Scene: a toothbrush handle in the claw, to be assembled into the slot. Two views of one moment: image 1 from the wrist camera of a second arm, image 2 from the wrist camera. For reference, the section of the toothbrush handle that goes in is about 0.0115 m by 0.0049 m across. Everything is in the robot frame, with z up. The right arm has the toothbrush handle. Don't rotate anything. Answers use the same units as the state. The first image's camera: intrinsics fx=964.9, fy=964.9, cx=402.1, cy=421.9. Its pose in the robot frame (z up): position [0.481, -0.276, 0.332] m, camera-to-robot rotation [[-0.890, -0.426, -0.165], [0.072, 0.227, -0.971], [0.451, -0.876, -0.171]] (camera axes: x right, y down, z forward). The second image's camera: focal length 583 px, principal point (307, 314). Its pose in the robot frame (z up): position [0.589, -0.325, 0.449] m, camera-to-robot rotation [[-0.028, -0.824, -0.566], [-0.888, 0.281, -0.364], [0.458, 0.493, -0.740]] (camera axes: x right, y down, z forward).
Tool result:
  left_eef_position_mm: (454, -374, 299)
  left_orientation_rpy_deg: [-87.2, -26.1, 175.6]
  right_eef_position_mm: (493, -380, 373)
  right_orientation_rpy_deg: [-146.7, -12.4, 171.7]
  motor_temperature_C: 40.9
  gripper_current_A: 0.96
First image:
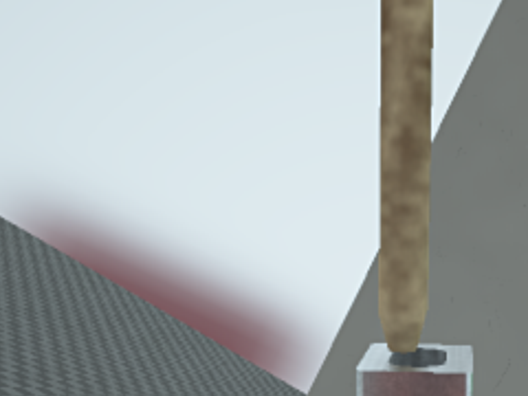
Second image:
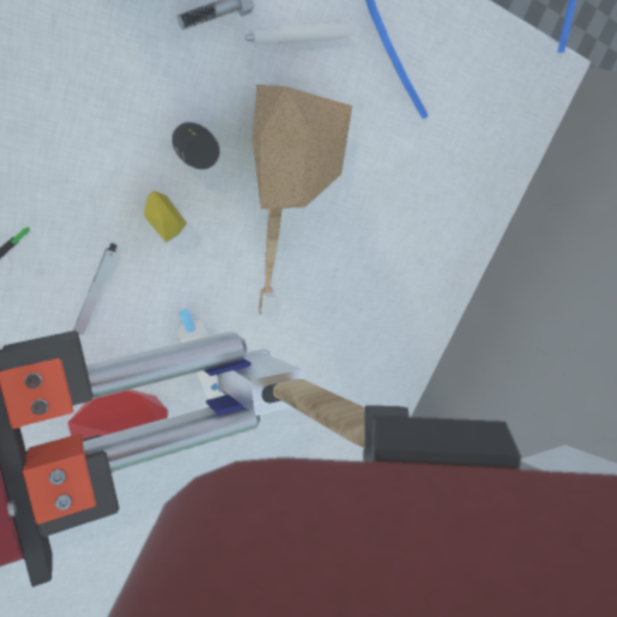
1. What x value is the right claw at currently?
493
